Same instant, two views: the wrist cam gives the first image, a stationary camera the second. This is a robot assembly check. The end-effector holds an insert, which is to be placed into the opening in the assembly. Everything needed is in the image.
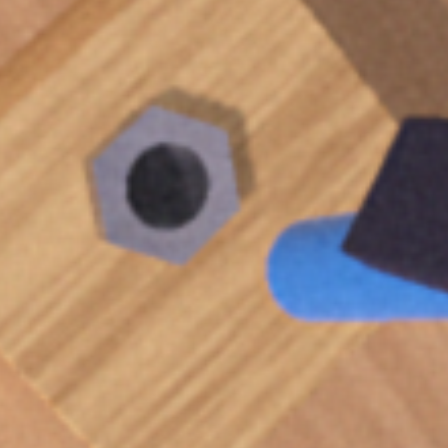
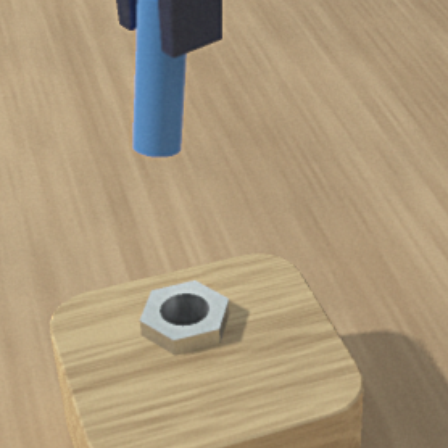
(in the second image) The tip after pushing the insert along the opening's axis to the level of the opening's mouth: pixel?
[172, 316]

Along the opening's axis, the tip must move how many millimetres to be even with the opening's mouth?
43.9 mm

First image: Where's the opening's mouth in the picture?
[167, 186]

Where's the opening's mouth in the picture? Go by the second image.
[184, 309]

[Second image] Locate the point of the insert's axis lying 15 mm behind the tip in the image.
[160, 73]

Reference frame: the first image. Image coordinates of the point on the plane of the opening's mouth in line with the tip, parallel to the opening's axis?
[156, 212]

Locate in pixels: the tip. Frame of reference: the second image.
[157, 147]

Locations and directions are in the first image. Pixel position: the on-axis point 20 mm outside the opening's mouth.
[229, 205]

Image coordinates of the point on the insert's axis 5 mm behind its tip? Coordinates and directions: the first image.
[339, 267]

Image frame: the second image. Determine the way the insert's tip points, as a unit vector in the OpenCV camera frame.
[-0.10, 0.86, 0.50]

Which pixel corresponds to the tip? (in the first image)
[312, 269]

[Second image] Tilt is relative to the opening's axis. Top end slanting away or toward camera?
away

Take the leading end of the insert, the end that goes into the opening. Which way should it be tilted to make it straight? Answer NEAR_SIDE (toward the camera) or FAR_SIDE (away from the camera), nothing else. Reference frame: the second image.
FAR_SIDE

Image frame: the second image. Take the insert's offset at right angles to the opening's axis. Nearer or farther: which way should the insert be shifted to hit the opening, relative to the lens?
Farther

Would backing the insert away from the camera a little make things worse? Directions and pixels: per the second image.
No

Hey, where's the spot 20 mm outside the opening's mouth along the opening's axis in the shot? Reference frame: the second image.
[178, 237]
